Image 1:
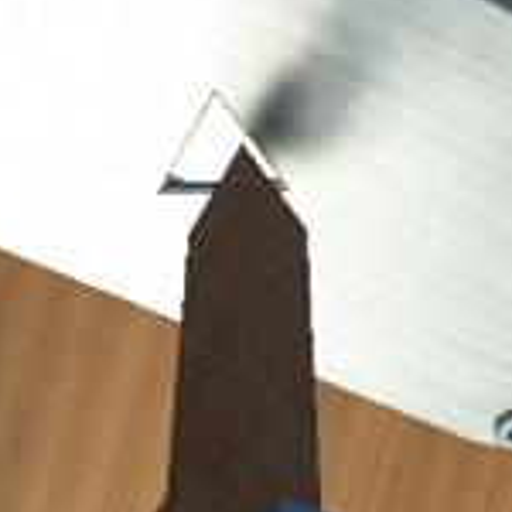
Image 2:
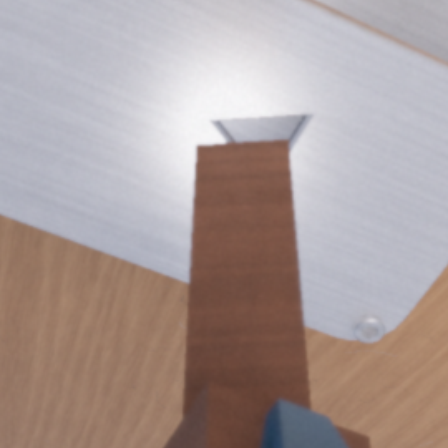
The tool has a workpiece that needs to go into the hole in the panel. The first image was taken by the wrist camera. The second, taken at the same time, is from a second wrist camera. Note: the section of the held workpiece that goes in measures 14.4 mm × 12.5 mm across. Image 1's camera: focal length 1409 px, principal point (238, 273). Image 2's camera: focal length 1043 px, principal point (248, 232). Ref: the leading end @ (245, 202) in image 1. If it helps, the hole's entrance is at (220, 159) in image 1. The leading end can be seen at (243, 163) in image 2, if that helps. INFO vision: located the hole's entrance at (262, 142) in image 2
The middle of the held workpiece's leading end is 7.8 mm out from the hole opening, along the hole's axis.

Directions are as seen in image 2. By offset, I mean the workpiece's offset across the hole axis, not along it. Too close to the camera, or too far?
Too close.

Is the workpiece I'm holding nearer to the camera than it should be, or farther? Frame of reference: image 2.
It's nearer than it should be.

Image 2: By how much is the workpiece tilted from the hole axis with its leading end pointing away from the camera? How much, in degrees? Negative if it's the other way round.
-1
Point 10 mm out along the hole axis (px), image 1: (217, 204)
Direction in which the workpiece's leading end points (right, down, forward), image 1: [0.01, -0.58, 0.82]
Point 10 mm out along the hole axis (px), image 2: (265, 177)
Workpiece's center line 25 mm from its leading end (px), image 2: (245, 265)
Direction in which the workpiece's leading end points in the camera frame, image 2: [-0.01, -0.61, 0.79]
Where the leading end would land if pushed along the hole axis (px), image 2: (242, 137)
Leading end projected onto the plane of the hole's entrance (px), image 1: (247, 167)
